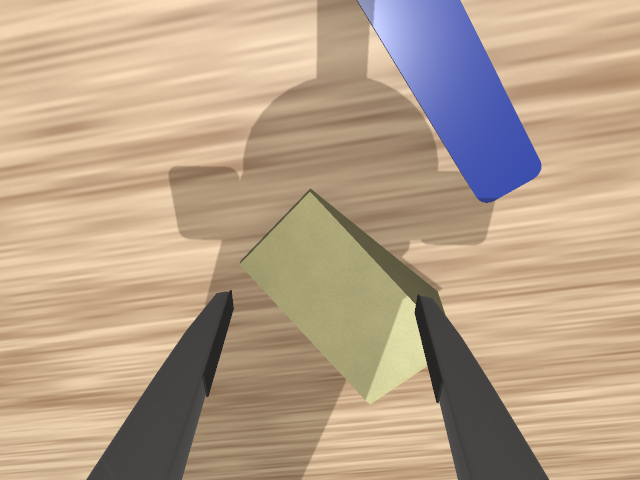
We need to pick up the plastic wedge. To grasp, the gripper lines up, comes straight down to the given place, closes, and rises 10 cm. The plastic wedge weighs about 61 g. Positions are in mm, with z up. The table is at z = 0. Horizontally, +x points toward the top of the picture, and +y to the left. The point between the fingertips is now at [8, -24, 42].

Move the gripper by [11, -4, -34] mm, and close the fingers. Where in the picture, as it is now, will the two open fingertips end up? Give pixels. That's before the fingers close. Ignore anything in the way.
[256, 221] and [414, 224]

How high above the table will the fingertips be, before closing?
8 mm

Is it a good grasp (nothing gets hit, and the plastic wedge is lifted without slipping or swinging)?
No

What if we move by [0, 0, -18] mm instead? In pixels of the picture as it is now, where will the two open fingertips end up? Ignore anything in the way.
[242, 268] and [407, 271]
